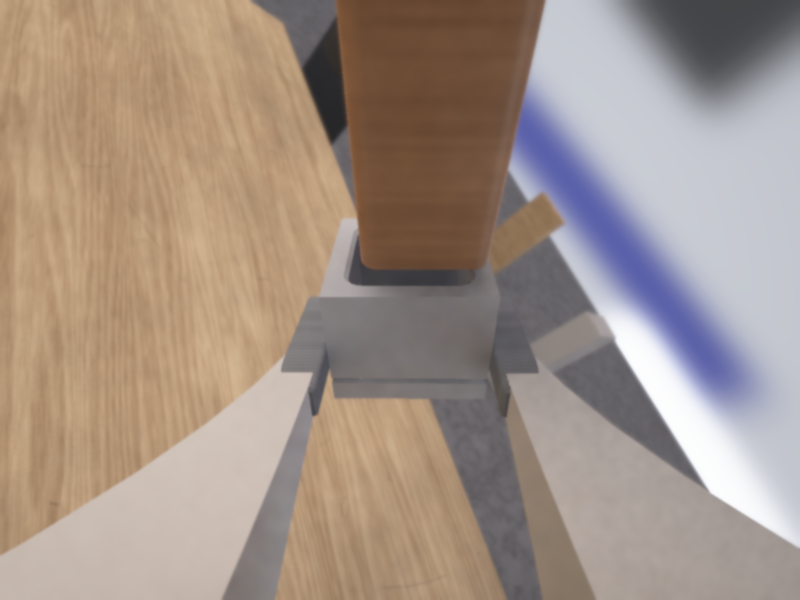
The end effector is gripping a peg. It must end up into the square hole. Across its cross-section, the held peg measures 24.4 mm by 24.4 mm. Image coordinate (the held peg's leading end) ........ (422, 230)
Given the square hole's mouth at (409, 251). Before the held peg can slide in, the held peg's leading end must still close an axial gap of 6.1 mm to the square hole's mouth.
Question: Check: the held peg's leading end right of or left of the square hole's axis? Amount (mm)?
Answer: Right, 3 mm
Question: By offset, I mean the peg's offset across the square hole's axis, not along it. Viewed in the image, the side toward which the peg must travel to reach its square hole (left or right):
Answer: Left
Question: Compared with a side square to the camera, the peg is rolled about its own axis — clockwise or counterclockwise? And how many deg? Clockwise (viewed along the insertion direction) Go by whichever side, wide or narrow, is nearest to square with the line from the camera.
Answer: Counterclockwise, 4°
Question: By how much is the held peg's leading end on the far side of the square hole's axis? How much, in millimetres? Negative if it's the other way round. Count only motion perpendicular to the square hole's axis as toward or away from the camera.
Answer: -2
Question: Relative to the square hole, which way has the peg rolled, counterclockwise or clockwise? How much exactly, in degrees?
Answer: Counterclockwise, 1°
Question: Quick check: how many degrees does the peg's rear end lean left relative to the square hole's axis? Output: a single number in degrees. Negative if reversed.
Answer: -1
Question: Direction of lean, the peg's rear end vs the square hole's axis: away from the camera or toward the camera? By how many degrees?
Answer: Toward, 14°
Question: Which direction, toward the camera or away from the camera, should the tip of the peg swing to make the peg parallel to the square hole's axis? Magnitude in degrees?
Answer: Toward, 14°
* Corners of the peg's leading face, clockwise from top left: (371, 197), (471, 197), (483, 269), (366, 269)
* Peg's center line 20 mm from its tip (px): (427, 141)
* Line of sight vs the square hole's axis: 60°
